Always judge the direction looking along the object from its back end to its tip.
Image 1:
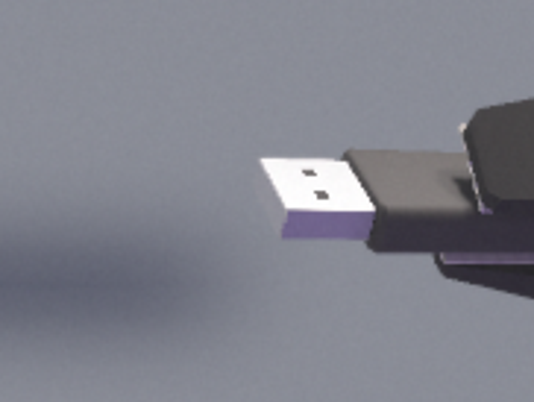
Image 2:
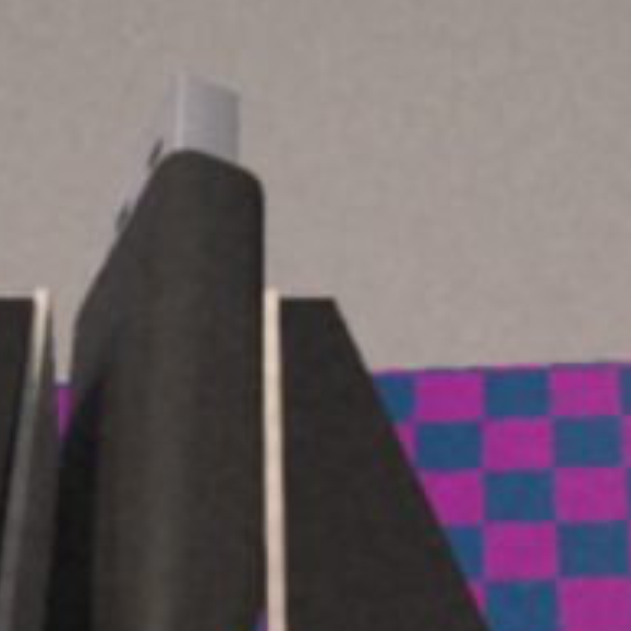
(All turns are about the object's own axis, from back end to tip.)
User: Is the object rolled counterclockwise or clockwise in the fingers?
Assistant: clockwise

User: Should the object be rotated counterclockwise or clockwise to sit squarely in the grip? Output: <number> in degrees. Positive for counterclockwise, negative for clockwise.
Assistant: 25.2
